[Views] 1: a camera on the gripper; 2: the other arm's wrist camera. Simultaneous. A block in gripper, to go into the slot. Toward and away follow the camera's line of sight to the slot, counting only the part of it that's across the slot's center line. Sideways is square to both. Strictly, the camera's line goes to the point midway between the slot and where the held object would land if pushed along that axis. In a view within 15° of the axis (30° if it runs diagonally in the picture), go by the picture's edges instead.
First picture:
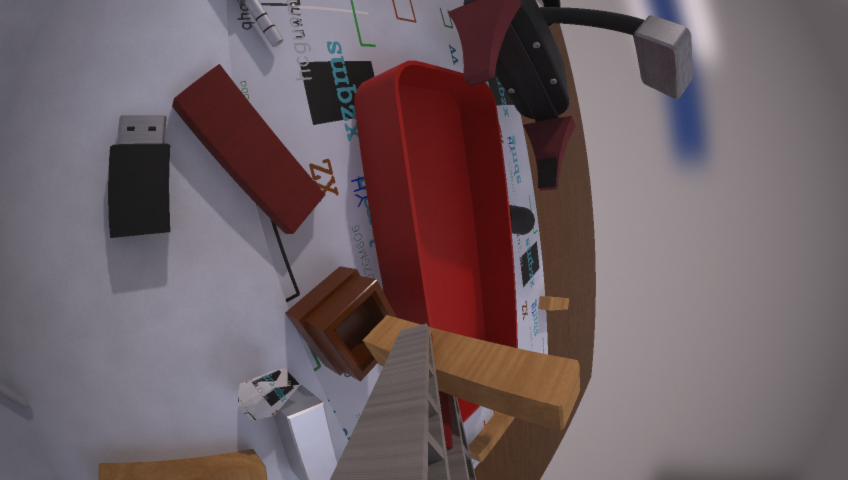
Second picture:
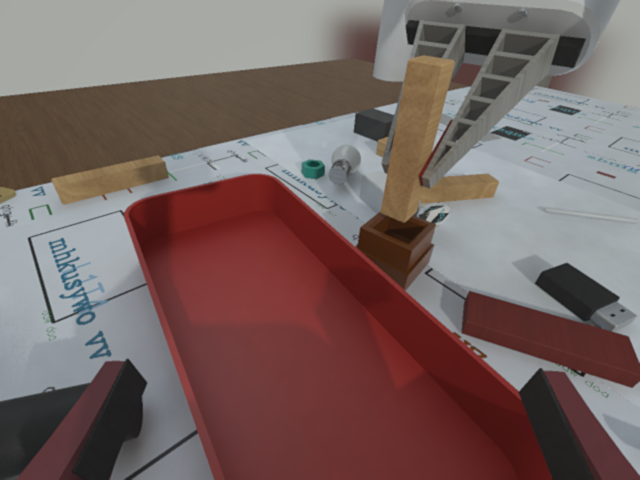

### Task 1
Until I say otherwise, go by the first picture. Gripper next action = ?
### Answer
It's lined up and straight, so push it straight in.

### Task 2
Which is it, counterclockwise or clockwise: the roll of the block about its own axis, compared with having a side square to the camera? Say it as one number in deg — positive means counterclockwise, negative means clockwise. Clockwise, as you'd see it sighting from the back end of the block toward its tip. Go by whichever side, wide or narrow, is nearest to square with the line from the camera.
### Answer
-29

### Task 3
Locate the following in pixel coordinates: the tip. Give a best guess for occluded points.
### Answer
(381, 339)

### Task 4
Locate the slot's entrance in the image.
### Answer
(368, 331)

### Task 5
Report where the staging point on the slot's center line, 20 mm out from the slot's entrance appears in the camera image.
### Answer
(400, 343)

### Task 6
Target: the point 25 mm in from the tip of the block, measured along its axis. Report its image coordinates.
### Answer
(425, 355)

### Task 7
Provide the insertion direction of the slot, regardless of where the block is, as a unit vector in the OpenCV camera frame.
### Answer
[-0.75, -0.03, 0.66]

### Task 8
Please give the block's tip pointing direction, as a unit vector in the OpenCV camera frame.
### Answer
[-0.75, -0.03, 0.66]

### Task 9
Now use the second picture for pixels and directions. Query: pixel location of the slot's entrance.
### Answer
(398, 225)

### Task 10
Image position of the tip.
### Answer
(398, 213)

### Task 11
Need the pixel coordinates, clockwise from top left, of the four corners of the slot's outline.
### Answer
(372, 226), (391, 210), (425, 224), (407, 242)

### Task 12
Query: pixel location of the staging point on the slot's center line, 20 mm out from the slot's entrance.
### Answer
(405, 195)

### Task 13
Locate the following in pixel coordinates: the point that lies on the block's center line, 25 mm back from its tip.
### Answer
(406, 174)

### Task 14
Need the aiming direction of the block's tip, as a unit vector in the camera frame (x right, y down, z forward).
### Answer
[-0.05, 0.80, 0.60]

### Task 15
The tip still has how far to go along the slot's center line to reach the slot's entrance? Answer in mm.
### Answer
7.6 mm

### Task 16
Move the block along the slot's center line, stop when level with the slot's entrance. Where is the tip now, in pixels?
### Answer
(395, 224)

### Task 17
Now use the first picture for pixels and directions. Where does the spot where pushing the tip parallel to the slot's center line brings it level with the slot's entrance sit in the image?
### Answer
(370, 335)

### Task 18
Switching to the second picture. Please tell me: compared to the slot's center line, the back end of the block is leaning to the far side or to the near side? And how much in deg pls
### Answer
0 degrees
